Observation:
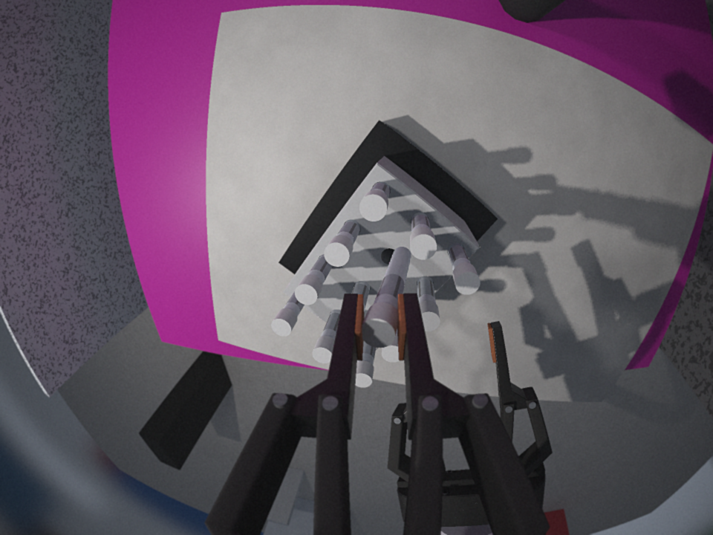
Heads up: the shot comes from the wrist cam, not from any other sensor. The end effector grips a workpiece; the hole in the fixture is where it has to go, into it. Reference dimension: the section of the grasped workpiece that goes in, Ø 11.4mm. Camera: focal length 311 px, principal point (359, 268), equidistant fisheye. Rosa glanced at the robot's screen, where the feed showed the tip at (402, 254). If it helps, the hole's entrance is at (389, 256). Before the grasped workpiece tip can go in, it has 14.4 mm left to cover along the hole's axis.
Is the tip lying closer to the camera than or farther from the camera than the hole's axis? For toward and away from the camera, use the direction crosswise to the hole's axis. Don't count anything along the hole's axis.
Closer
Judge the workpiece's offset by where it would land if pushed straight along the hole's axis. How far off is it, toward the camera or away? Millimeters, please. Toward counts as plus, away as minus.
+8.1 mm
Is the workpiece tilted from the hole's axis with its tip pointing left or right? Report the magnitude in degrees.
5.1° right
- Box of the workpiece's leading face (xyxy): [394, 246, 410, 262]
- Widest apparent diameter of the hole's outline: 17 px
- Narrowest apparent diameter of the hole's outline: 16 px
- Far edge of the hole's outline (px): (388, 264)
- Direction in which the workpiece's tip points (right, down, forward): [0.23, -0.39, 0.89]
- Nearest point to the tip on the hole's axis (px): (388, 265)
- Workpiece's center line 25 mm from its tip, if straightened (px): (401, 271)
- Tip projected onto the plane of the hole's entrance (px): (402, 246)
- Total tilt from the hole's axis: 5.1°
